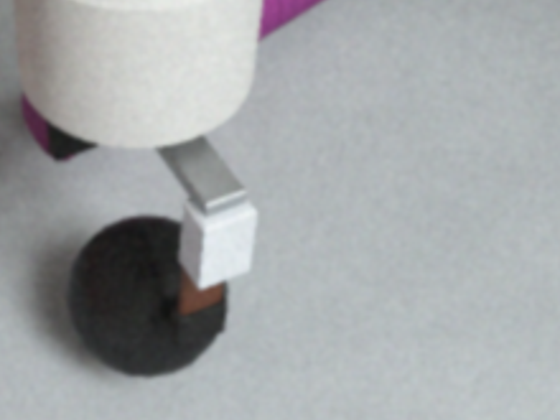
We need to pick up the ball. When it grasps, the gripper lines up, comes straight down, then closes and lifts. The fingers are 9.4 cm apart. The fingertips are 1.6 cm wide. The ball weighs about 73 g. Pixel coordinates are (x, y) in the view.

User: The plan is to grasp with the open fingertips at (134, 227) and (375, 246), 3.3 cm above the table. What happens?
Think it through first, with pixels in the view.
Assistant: Way in: a finger hits the ball at (130, 217).
Answer: A finger hits the ball on the way in.
